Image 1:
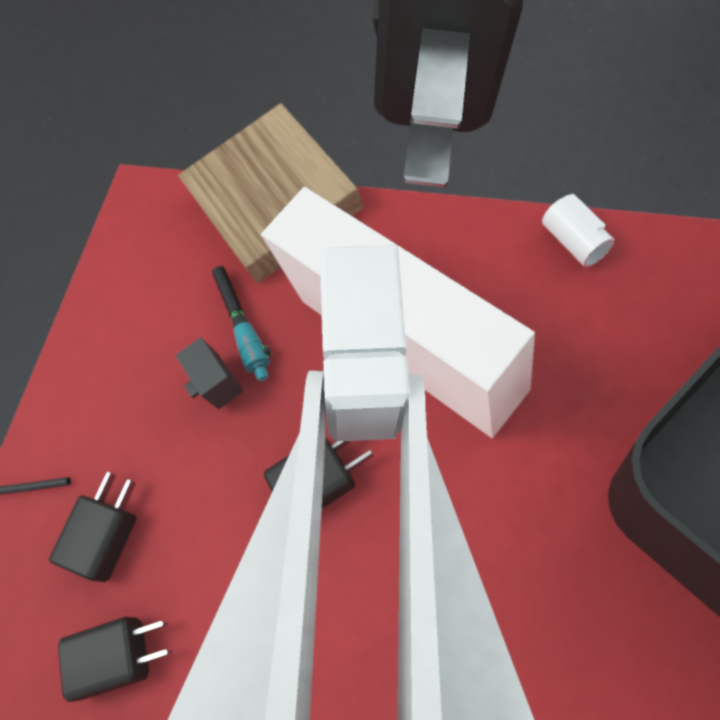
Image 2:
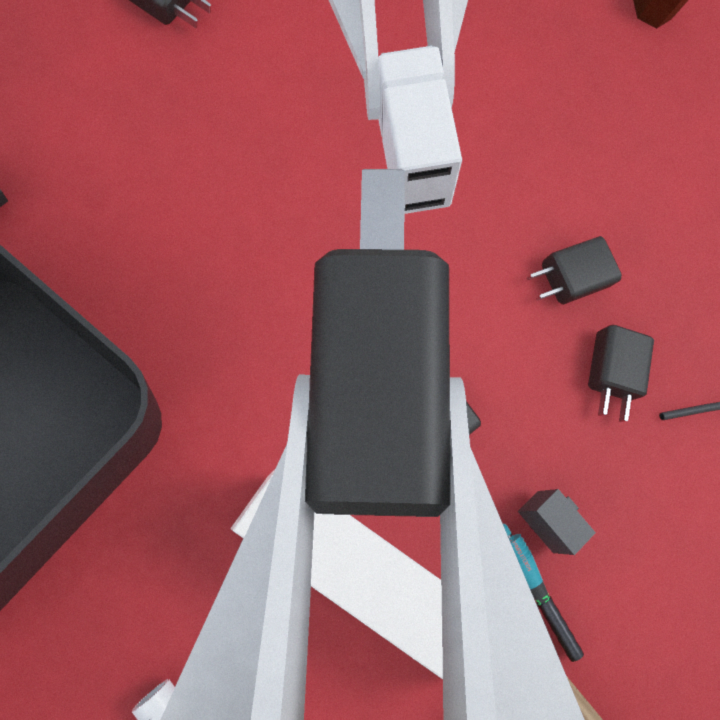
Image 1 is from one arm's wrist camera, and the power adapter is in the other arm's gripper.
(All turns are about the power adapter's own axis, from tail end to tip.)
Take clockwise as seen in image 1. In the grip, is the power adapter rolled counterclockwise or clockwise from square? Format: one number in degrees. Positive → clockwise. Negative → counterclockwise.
0
